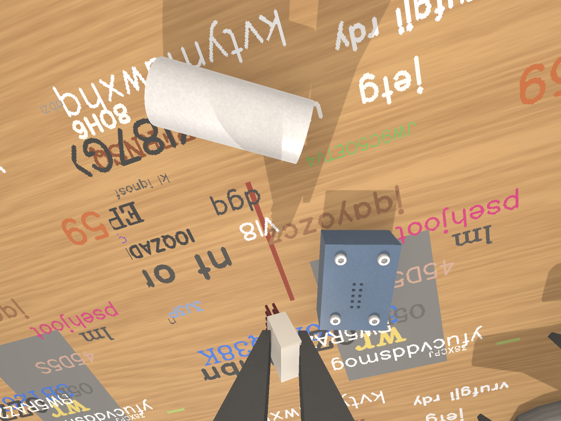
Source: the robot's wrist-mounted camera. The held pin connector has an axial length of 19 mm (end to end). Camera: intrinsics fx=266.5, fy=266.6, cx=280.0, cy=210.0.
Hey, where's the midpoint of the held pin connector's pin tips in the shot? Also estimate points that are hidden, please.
x=269, y=316

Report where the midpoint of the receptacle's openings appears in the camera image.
x=356, y=296

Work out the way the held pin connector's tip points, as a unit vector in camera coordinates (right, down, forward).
[-0.36, -0.35, 0.87]

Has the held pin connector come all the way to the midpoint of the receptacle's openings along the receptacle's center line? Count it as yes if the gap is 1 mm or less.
no

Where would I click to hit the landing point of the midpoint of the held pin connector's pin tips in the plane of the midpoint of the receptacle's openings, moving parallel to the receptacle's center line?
x=270, y=301

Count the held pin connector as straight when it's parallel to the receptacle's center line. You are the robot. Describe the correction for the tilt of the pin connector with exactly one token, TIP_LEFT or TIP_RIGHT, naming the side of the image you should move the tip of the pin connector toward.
TIP_RIGHT

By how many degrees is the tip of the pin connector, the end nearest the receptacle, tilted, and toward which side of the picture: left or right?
21.6° to the left

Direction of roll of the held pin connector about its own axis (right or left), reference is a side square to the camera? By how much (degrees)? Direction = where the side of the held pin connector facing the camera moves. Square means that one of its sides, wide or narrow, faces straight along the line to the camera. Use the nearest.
right, 18.1 degrees

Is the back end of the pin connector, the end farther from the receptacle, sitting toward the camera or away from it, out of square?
Away from it

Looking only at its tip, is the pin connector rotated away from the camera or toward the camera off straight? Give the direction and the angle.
Toward the camera, 4.2°
